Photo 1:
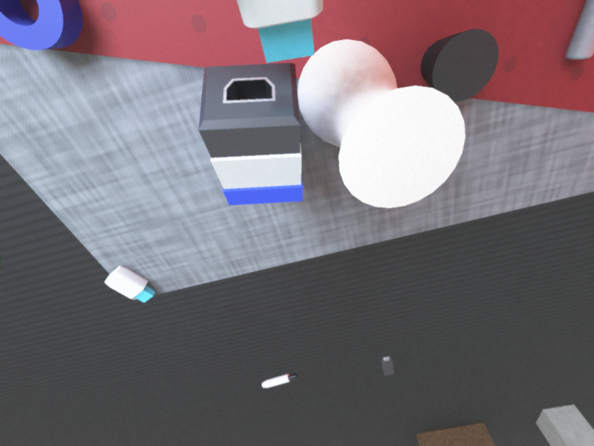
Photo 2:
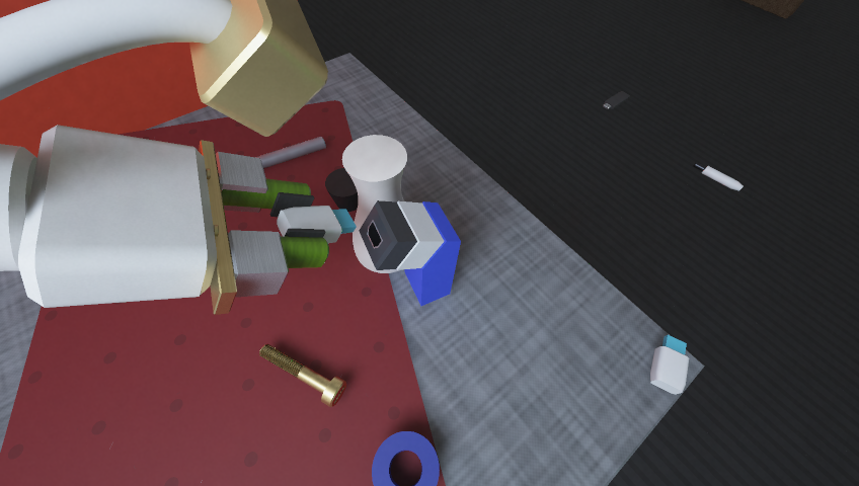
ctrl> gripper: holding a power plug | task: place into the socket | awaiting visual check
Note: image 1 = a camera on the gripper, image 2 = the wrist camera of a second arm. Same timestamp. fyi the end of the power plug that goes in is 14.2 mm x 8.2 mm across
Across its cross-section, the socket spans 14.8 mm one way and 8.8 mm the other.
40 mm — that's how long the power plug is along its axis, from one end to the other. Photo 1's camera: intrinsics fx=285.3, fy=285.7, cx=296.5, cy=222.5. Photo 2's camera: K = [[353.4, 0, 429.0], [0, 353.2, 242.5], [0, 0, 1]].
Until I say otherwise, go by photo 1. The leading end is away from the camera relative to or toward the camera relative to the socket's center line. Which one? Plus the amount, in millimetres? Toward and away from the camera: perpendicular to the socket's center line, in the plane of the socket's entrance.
Away, 3 mm

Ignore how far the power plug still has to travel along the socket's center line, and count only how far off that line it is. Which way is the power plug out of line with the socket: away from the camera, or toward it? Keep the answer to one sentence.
It is out of line away from the camera.

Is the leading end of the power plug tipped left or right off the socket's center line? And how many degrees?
Right, 8°

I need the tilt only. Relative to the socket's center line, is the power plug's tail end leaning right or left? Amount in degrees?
Left, 8°

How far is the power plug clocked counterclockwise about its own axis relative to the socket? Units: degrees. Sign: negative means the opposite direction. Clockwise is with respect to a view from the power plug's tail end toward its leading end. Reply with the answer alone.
-1

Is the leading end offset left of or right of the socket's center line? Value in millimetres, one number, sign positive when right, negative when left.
14

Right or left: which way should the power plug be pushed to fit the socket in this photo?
It should be pushed to the left.
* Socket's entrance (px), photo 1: [249, 89]
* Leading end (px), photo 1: [289, 50]
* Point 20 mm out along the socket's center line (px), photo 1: [237, 27]
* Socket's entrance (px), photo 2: [374, 235]
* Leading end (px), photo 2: [349, 222]
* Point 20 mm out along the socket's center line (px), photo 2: [343, 235]
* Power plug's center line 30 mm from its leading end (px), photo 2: [302, 226]
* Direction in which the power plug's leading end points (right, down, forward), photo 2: [0.69, -0.13, 0.72]
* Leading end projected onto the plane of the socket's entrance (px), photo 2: [363, 222]
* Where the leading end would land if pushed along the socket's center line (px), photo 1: [290, 79]
